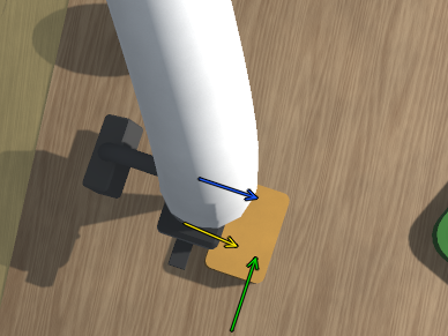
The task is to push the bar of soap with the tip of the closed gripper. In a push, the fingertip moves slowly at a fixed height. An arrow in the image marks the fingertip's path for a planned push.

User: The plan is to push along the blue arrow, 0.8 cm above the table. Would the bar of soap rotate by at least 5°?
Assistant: Yes
